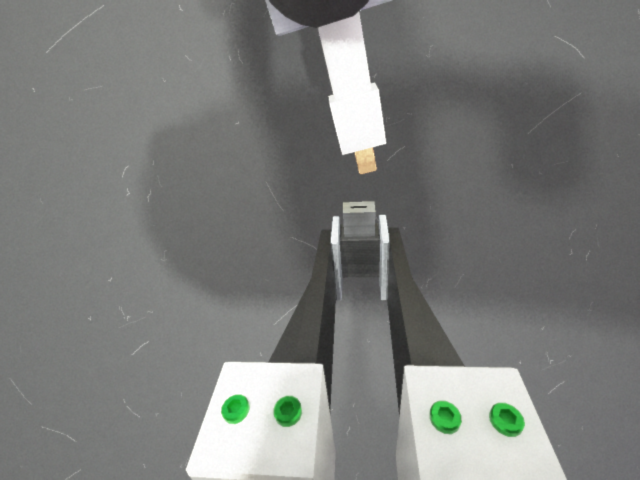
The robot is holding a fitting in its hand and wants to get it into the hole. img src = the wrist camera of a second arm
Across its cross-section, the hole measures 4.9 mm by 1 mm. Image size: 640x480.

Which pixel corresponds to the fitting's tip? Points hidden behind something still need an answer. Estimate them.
(367, 171)
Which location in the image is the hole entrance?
(358, 207)
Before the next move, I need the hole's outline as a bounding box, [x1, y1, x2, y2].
[350, 205, 367, 208]
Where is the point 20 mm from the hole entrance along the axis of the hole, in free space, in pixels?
(357, 142)
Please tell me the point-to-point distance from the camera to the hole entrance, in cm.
9.7 cm
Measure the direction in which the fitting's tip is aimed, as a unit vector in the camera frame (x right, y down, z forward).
[0.26, 0.71, 0.66]
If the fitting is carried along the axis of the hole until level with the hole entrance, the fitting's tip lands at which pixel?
(368, 206)
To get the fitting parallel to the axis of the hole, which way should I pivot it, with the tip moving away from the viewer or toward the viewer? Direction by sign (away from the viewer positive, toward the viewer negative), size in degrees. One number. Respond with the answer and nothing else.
-3
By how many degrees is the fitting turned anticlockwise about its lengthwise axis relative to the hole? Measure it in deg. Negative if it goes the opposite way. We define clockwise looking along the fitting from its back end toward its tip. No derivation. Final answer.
+6
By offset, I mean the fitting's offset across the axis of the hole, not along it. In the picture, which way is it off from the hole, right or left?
right
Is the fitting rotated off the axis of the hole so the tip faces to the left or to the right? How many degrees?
right, 9°
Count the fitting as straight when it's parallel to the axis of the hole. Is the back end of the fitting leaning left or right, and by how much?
Left, 9°
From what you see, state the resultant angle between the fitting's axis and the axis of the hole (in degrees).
10°
